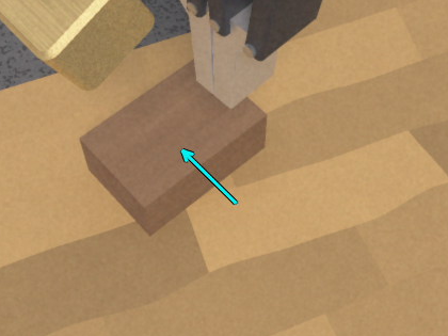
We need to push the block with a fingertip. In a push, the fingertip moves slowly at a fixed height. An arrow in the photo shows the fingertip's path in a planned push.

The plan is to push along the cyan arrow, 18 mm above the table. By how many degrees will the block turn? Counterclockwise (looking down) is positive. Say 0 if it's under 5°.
0
